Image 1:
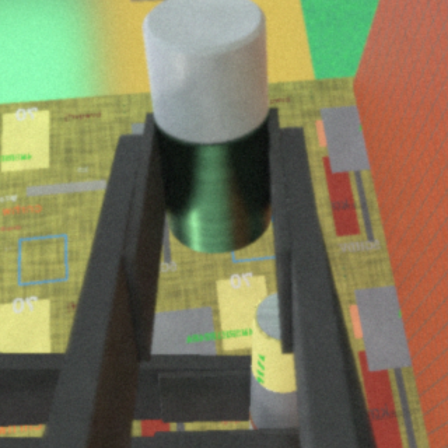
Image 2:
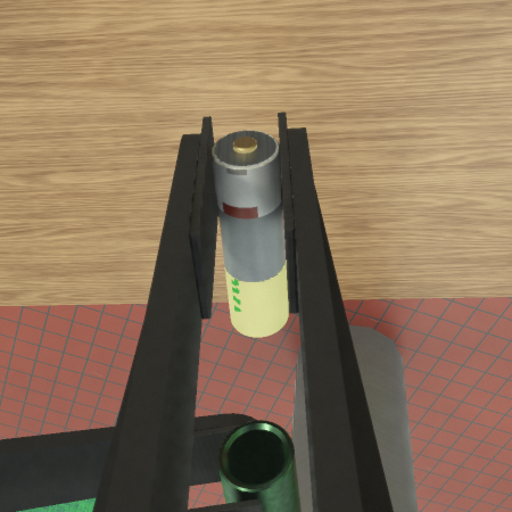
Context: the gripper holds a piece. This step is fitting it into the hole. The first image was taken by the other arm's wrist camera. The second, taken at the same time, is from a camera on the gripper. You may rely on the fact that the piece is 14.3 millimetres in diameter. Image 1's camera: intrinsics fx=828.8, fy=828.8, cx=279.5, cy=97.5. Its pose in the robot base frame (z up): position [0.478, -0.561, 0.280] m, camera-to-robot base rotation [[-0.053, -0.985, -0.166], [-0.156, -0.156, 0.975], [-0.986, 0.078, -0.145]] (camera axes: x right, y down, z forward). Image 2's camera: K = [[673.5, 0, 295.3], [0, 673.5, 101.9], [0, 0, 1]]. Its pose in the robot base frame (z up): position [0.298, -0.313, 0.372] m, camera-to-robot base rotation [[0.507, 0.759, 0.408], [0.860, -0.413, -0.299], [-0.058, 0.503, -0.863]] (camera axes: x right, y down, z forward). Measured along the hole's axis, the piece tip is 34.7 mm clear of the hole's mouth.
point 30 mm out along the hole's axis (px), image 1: (228, 320)

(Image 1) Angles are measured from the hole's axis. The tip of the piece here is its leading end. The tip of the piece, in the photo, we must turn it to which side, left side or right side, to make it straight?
left

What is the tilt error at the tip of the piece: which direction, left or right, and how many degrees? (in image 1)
Right, 3°
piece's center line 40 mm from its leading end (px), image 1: (278, 417)
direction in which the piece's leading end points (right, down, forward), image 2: [0.03, 0.86, 0.51]
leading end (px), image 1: (285, 315)
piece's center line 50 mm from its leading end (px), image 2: (245, 147)
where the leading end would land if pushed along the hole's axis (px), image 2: (272, 409)
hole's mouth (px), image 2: (255, 453)
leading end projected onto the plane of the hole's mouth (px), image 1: (284, 198)

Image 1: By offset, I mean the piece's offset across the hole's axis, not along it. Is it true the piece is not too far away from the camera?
No

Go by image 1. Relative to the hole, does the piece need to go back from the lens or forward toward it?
Forward toward the lens, 4.4 mm.
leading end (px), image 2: (259, 314)
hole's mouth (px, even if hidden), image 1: (220, 217)

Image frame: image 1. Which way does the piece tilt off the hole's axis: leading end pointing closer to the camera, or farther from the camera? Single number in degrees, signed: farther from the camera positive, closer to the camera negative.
-2

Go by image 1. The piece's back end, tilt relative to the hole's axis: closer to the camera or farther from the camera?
farther

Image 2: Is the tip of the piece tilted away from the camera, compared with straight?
Yes

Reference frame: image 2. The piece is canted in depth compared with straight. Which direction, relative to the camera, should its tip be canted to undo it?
Toward the camera

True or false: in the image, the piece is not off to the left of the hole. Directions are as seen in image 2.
True

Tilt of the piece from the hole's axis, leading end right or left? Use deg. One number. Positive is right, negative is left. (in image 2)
-2

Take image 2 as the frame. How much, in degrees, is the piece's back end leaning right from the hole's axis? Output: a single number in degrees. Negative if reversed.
2
